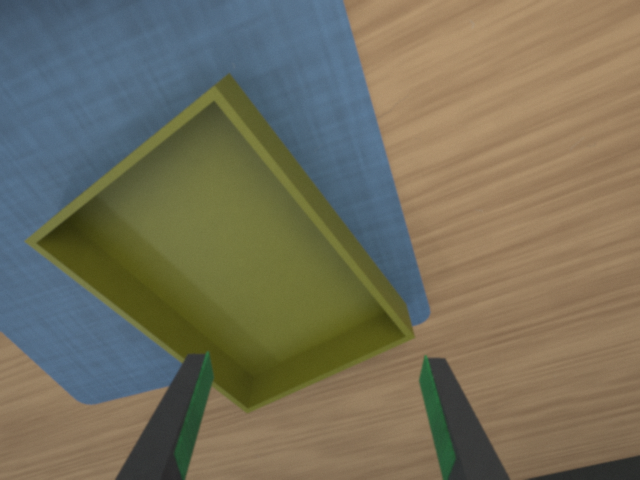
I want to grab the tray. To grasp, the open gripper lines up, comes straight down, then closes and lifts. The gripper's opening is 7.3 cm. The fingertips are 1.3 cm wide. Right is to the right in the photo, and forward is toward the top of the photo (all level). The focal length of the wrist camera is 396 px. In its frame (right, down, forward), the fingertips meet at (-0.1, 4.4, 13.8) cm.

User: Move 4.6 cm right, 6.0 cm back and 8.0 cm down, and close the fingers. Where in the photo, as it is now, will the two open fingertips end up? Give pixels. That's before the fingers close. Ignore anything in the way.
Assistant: (334, 326) and (455, 328)

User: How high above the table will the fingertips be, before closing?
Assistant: 2.0 cm

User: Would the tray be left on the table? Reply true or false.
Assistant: false
